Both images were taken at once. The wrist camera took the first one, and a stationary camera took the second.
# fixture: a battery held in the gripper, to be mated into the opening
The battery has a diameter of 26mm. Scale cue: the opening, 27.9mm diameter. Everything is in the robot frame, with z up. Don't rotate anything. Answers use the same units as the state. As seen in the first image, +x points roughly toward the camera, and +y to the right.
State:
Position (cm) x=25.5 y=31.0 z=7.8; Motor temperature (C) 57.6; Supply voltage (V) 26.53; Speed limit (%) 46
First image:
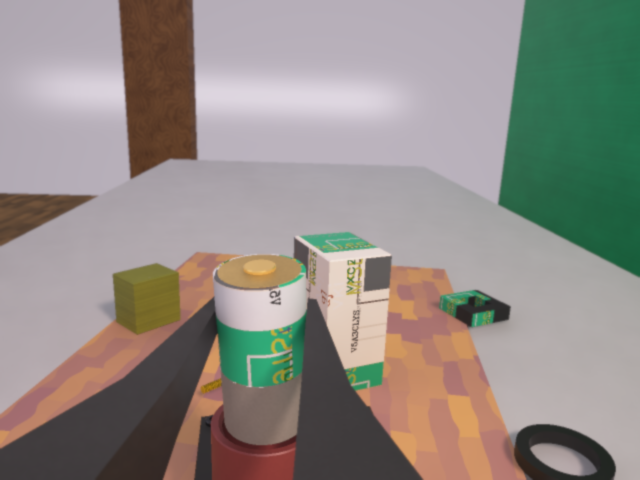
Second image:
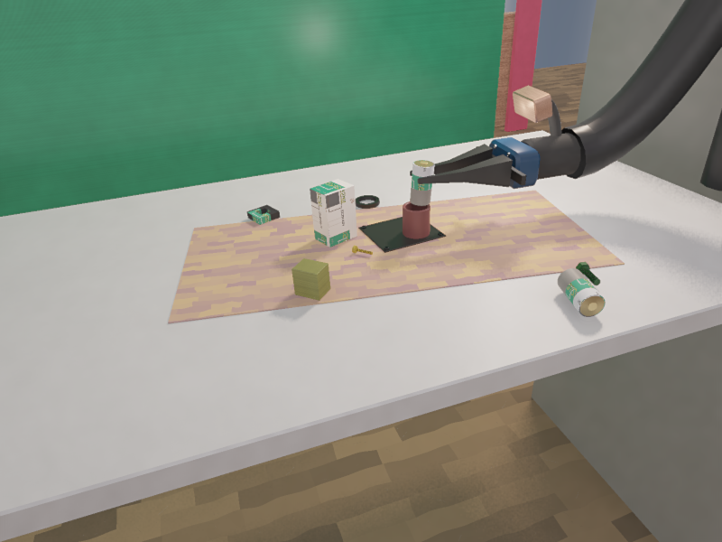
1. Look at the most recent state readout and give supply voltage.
26.53 V
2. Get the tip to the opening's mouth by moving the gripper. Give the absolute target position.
x=25.0 y=31.0 z=7.3
